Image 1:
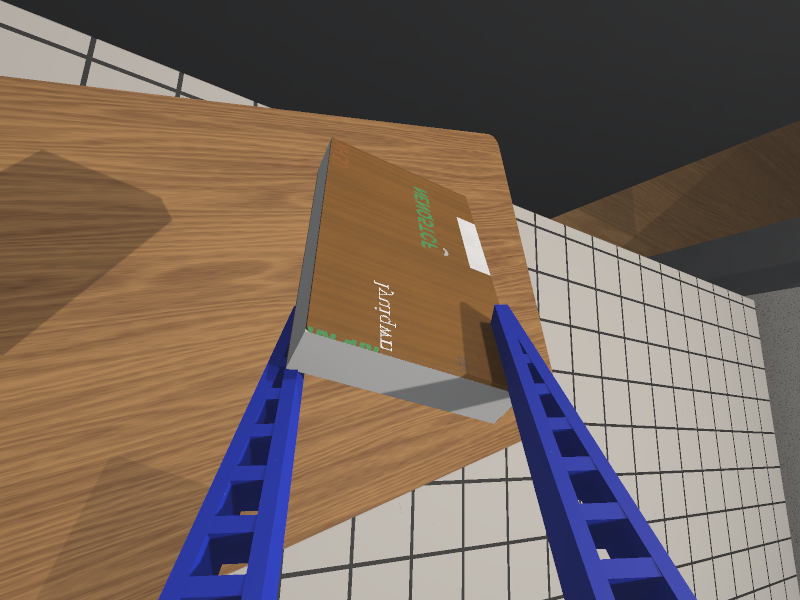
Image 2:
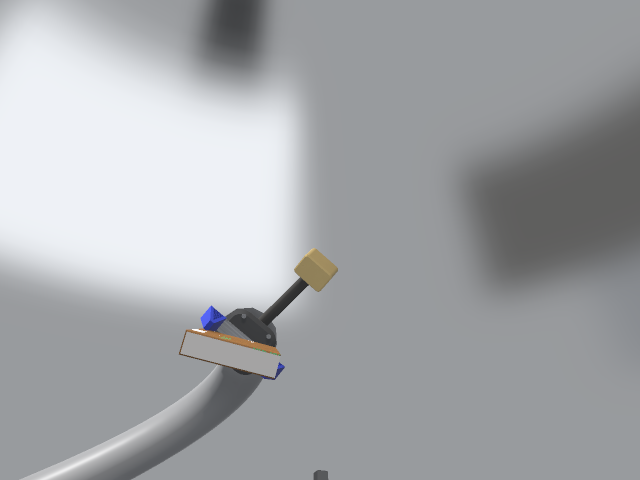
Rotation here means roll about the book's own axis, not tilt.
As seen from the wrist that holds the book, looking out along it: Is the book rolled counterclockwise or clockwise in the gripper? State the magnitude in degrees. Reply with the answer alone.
Clockwise, 24°
